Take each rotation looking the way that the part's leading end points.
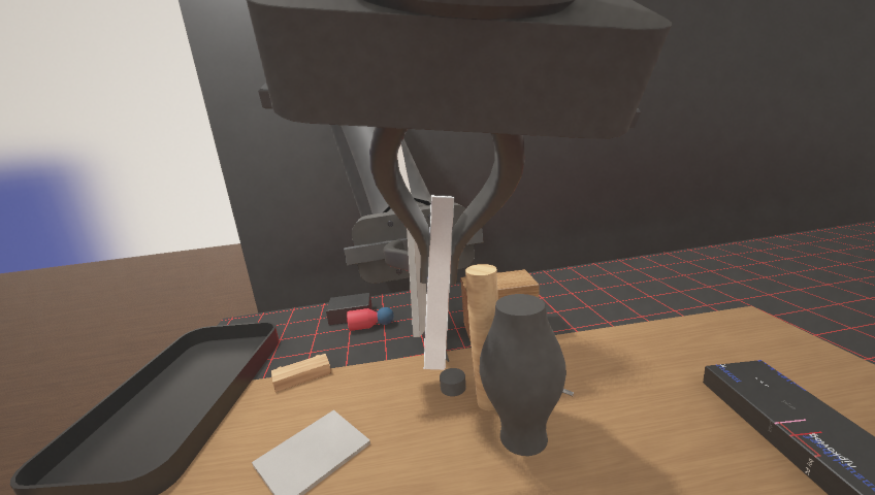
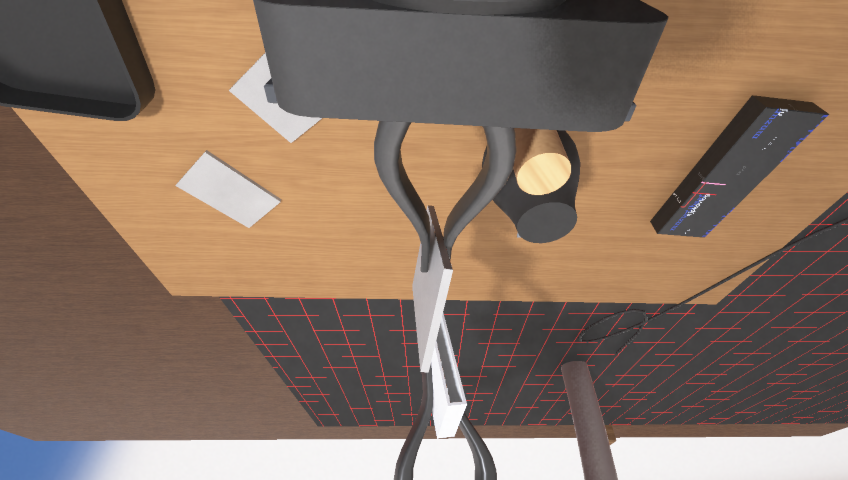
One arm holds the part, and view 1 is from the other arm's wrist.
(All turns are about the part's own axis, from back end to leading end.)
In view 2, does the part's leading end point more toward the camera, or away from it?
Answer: Away

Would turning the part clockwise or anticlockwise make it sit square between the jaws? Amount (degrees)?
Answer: 6° clockwise

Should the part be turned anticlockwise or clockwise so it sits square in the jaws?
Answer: Clockwise
